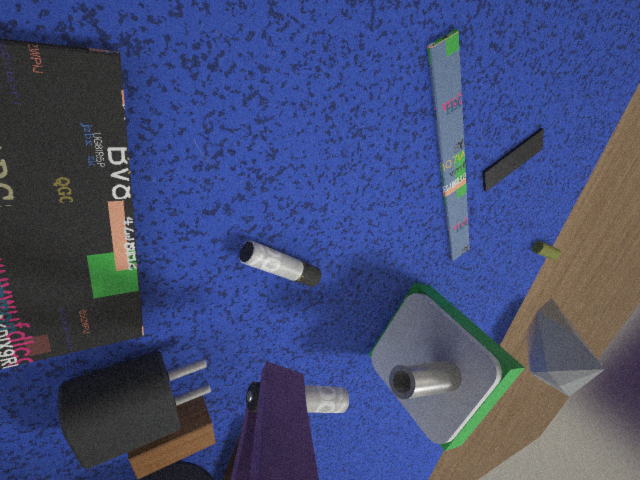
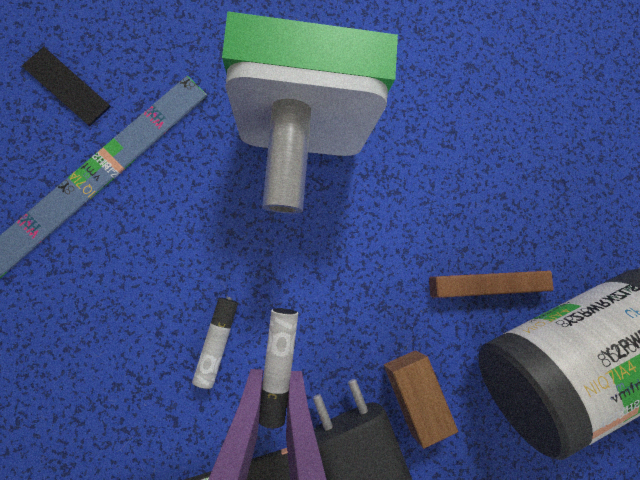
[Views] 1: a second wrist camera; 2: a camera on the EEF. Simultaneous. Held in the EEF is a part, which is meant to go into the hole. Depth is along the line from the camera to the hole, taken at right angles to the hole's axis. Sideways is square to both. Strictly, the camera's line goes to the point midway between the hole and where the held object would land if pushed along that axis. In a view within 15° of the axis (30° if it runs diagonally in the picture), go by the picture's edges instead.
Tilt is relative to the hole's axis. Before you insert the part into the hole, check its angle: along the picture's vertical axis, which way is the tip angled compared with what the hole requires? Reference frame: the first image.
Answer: Down
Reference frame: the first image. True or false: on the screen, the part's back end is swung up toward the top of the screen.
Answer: True
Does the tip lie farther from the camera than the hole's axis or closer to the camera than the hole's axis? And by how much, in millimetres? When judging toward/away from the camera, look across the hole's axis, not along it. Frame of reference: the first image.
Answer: farther, 2.5 mm
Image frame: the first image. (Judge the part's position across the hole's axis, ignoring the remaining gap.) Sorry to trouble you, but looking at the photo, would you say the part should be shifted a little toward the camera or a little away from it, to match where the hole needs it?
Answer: toward
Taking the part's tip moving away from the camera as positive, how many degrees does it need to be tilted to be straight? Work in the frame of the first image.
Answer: 3°
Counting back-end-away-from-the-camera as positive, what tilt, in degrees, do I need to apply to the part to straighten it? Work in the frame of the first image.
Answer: -3 degrees
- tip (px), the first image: (342, 399)
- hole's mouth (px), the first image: (401, 381)
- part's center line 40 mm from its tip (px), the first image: (261, 396)
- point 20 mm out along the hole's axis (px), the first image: (375, 385)
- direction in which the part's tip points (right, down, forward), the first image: [0.80, 0.25, 0.54]
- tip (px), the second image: (285, 310)
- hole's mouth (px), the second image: (282, 209)
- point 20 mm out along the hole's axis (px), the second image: (278, 258)
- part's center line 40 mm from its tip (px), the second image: (272, 412)
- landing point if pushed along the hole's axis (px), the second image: (293, 209)
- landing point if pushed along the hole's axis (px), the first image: (399, 391)
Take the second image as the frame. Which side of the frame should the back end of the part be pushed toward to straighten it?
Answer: Right
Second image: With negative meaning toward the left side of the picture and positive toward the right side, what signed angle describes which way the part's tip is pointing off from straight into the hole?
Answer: +2°
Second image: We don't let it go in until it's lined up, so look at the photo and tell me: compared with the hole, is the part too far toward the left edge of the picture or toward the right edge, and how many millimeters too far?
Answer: Toward the right edge, 4.5 mm
